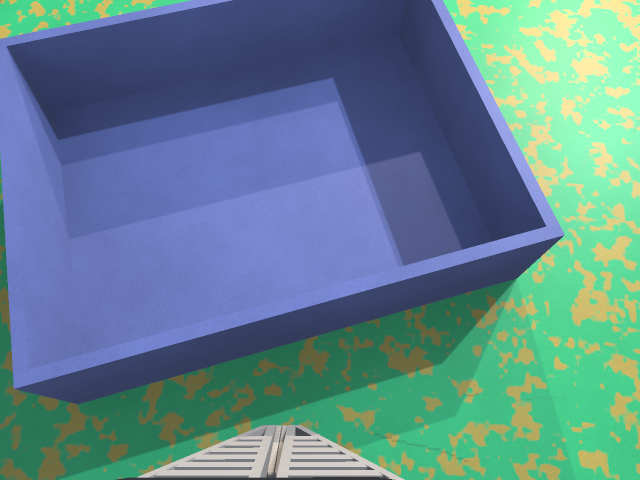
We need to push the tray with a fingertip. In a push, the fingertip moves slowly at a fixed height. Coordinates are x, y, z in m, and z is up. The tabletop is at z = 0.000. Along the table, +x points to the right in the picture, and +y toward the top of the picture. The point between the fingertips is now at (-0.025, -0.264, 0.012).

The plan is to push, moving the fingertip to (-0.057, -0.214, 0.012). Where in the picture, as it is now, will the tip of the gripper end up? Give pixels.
(192, 274)

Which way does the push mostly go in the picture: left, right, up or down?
up

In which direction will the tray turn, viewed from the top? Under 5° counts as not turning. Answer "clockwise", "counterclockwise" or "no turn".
clockwise

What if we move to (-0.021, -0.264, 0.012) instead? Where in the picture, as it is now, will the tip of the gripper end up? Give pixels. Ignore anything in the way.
(295, 433)

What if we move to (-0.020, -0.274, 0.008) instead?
(298, 467)
